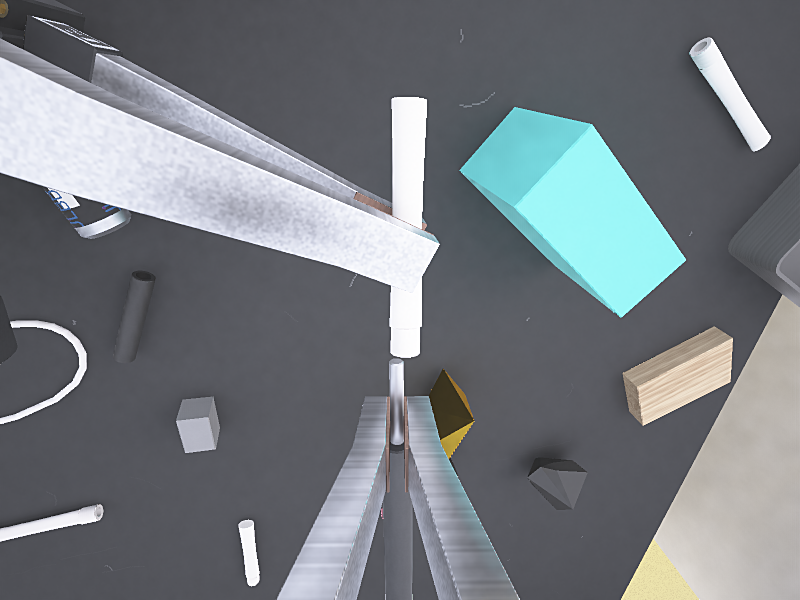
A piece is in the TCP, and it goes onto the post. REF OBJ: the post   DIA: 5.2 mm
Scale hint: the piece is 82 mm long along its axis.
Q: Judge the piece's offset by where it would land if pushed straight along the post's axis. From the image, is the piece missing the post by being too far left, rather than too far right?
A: No
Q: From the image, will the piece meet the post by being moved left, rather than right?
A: Yes
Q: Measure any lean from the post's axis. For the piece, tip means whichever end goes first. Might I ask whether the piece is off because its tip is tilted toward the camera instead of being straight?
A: Yes
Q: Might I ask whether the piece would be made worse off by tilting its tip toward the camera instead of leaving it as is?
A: Yes
